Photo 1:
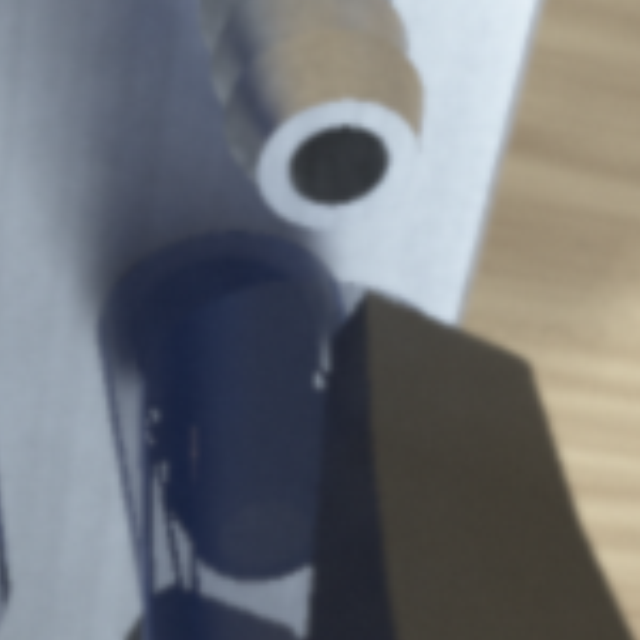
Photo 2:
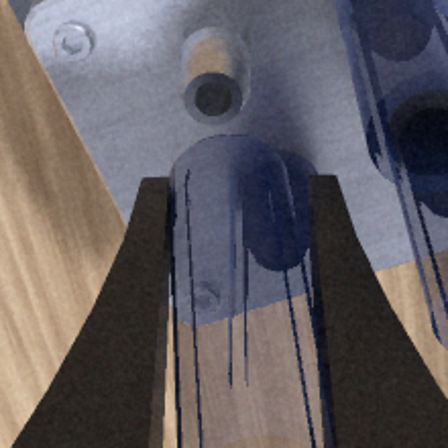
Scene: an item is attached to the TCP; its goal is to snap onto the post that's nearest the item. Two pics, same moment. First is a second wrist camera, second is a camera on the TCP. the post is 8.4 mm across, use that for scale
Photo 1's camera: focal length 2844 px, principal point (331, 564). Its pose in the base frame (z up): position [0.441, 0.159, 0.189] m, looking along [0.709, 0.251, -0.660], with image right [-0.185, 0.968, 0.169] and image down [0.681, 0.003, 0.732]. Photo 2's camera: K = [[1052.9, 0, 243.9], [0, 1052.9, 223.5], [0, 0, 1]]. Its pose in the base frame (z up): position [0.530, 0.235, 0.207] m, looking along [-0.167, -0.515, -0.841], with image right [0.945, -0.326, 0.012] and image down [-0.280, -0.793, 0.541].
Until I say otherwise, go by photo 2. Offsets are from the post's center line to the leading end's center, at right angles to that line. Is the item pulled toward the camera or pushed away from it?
pushed

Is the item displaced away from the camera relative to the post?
Yes

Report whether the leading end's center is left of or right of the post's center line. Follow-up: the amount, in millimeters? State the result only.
right, 1.7 mm

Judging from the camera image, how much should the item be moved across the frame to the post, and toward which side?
1.7 mm toward the left

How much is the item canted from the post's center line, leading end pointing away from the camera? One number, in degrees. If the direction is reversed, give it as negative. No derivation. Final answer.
-5

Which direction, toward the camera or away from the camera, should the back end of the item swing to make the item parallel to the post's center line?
toward

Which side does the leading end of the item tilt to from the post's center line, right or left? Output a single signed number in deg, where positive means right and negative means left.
-4
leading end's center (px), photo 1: (304, 394)
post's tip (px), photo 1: (338, 165)
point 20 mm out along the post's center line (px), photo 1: (435, 527)
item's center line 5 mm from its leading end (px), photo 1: (311, 494)
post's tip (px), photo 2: (213, 99)
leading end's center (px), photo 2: (227, 182)
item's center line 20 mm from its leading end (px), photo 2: (243, 317)
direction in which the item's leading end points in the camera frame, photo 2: [-0.08, -0.62, 0.78]
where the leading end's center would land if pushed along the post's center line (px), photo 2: (228, 124)
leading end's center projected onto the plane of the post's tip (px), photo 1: (251, 172)
